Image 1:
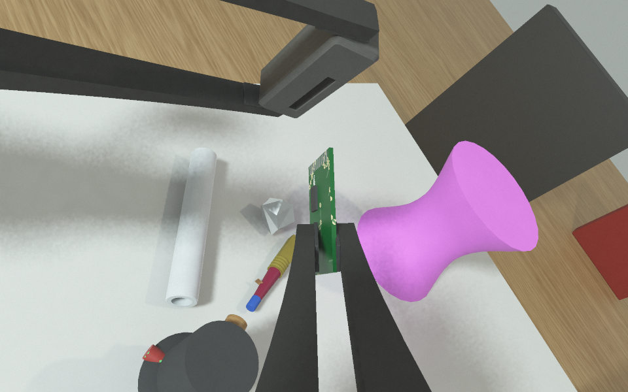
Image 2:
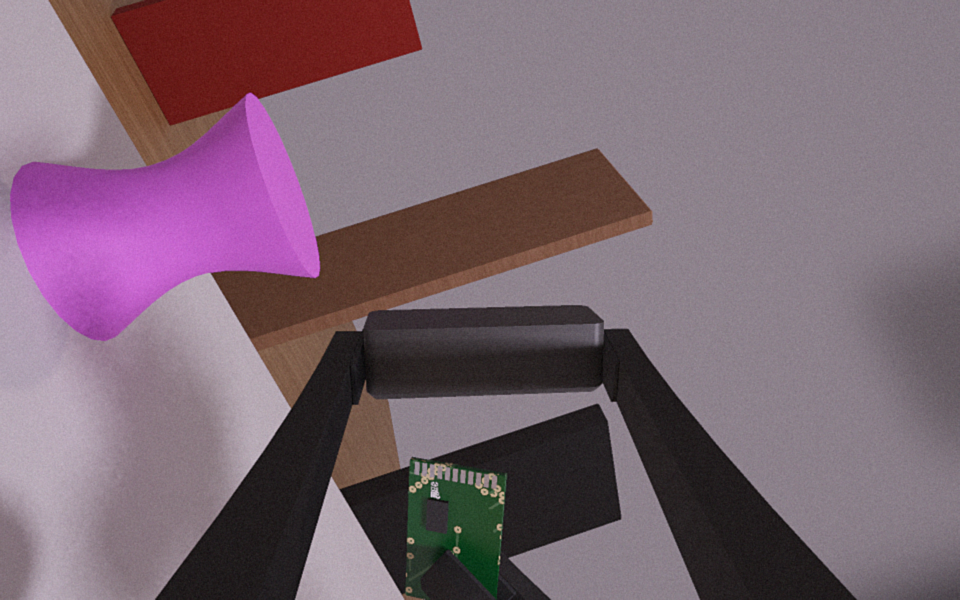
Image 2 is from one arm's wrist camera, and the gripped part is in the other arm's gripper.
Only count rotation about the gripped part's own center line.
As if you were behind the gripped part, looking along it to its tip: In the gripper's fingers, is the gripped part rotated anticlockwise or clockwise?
Clockwise
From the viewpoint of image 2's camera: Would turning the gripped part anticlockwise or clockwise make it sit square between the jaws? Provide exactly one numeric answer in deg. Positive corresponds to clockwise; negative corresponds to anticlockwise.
17
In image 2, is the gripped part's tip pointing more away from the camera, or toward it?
Toward
